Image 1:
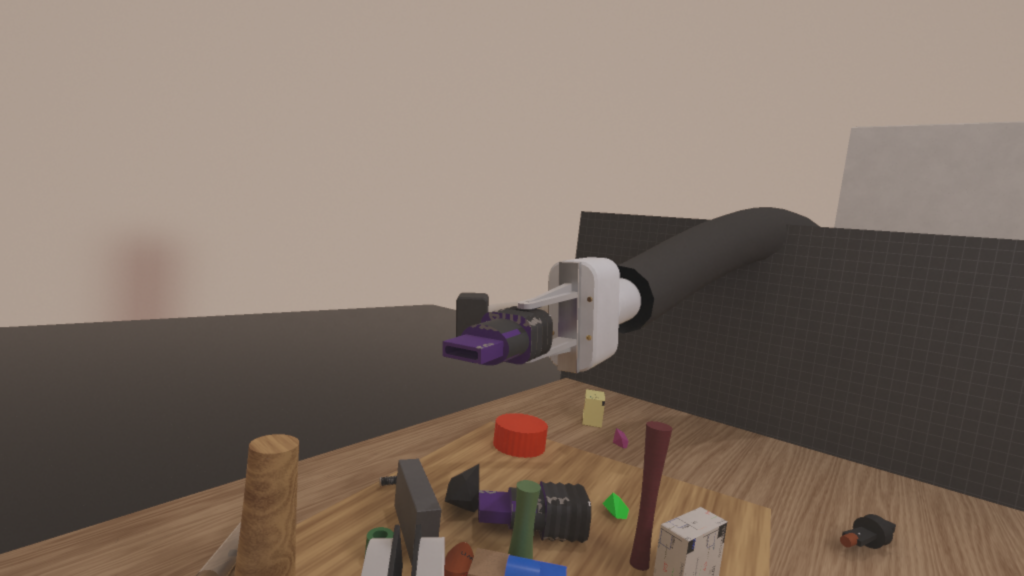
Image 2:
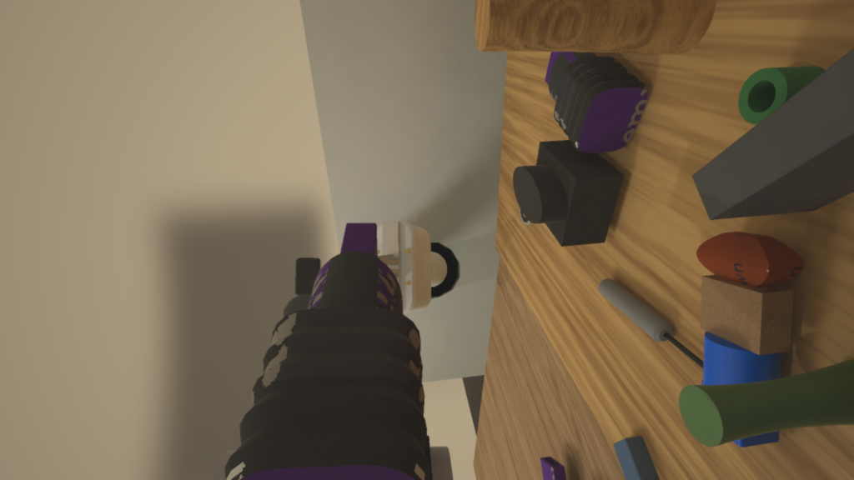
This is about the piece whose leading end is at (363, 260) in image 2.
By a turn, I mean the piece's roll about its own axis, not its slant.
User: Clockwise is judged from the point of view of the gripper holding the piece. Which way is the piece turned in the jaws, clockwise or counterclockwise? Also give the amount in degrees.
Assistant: counterclockwise, 2°
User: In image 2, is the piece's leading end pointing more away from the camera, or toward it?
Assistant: away
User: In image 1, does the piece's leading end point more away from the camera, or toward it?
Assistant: toward
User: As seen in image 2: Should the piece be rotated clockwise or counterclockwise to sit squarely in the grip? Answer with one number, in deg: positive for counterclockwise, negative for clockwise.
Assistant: -2
